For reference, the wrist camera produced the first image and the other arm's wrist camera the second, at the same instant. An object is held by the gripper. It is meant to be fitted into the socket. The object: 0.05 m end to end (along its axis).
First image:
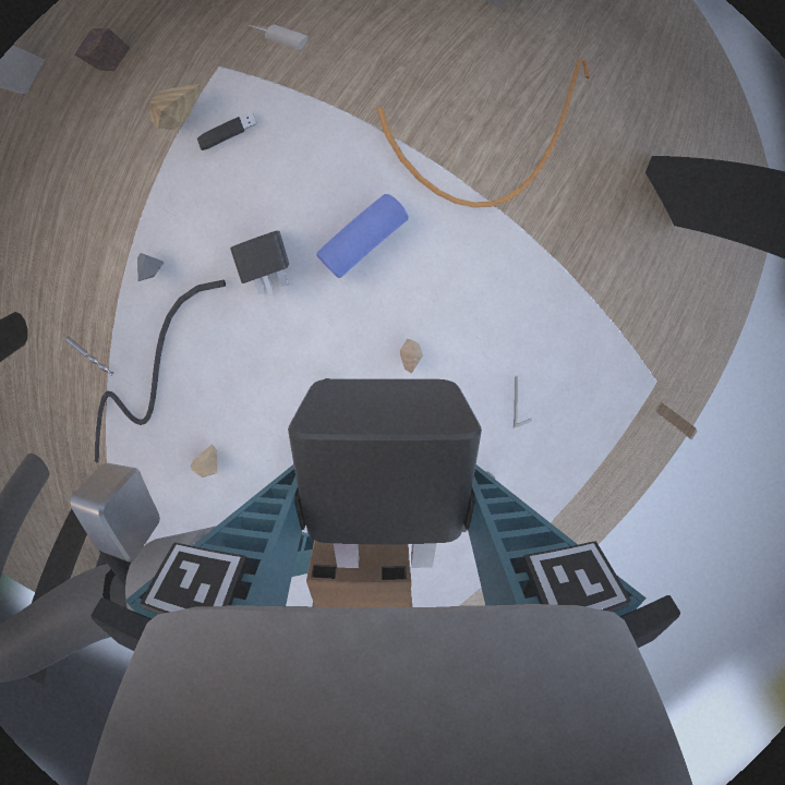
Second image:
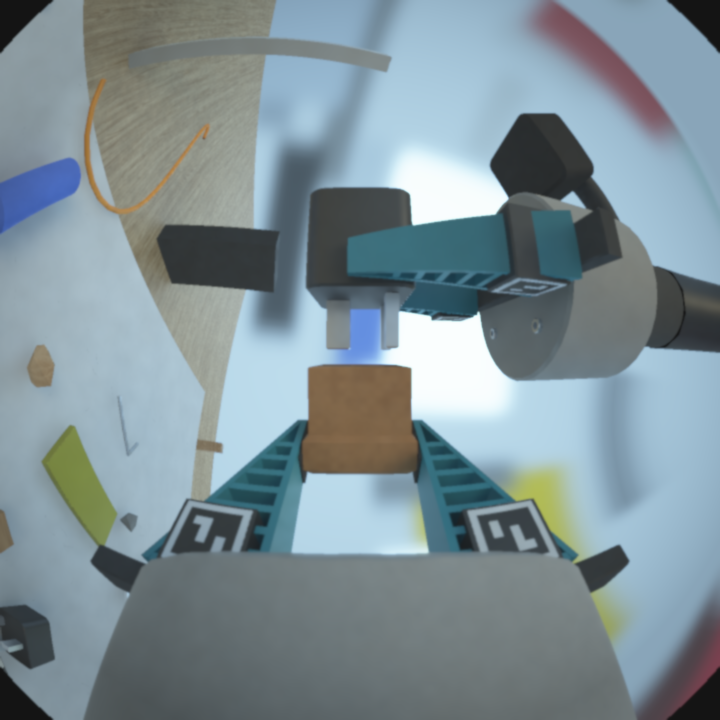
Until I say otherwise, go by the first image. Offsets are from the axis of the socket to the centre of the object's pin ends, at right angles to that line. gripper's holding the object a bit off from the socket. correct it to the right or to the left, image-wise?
to the left
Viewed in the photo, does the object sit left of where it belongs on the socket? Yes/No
No
